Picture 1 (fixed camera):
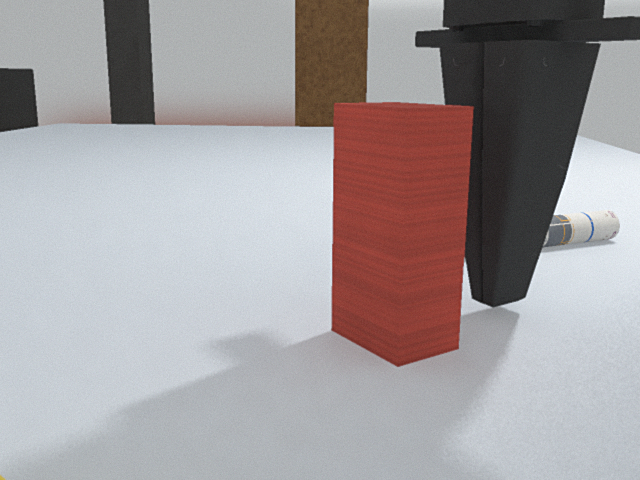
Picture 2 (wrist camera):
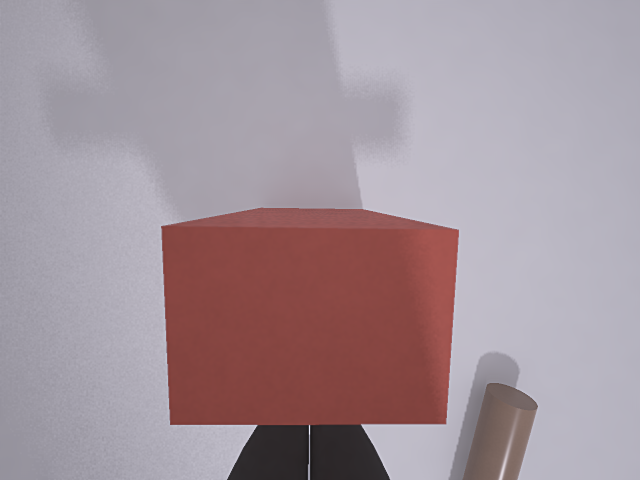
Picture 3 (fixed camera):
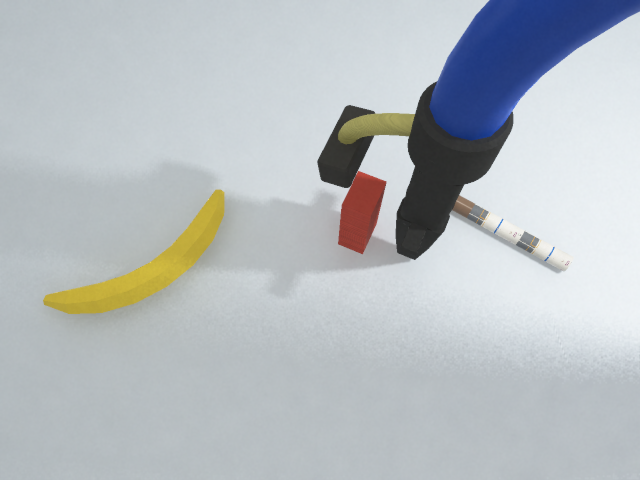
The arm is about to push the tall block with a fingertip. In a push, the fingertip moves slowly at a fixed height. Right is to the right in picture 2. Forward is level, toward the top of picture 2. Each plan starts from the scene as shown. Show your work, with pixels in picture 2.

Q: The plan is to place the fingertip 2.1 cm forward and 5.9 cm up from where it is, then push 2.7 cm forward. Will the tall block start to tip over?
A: Center of mass: (311, 266)
Path: (308, 459) to (309, 316)
The push is 6.3 cm up, and the edge of the base is 1.3 cm past the center of mass.
Tipping takes table friction over about 0.2, and most tables have more.
Answer: Yes

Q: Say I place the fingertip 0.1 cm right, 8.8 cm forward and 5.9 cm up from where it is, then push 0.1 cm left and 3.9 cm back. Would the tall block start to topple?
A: Center of mass: (311, 266)
Path: (311, 62) to (308, 305)
The push is 6.3 cm up, and the edge of the base is 1.3 cm past the center of mass.
Tipping takes table friction over about 0.2, and most tables have more.
Answer: Yes
